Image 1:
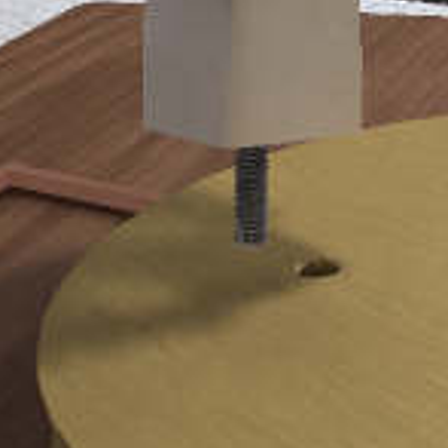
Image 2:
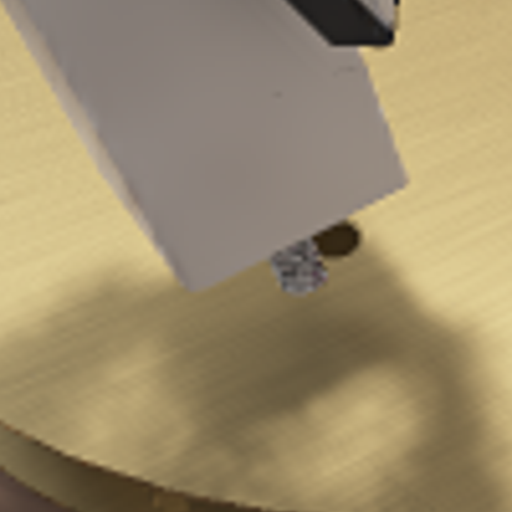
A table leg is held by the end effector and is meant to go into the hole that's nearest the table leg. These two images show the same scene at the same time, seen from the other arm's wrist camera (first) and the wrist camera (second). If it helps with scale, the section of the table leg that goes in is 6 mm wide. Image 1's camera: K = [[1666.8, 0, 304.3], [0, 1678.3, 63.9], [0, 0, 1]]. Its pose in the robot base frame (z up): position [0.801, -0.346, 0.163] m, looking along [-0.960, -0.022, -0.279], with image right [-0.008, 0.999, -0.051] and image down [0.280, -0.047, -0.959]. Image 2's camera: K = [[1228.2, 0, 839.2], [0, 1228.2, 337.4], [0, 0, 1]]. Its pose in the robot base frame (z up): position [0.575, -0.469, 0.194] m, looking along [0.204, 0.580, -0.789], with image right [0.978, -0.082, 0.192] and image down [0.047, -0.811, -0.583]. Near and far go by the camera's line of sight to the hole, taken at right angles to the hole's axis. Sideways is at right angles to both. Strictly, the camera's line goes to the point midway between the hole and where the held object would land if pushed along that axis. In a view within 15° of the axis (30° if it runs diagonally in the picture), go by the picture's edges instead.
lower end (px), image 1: x=251, y=243
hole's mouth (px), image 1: x=318, y=267
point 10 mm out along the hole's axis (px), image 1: x=315, y=212
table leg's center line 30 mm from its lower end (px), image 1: x=251, y=66
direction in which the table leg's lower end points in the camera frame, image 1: [0.00, 0.99, 0.12]
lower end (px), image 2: x=304, y=279
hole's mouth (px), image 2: x=333, y=237
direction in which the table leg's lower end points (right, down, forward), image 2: [-0.03, 0.62, 0.78]
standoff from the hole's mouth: 4.3 mm
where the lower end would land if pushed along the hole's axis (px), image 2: x=309, y=299
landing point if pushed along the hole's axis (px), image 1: x=252, y=267
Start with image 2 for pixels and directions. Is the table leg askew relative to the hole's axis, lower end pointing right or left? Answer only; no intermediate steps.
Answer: right
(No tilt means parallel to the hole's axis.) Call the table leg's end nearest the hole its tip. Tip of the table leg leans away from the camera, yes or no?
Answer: No
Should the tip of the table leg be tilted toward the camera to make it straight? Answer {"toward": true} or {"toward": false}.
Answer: {"toward": false}
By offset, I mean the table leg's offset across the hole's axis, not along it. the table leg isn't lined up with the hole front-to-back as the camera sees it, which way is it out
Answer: forward, toward the camera
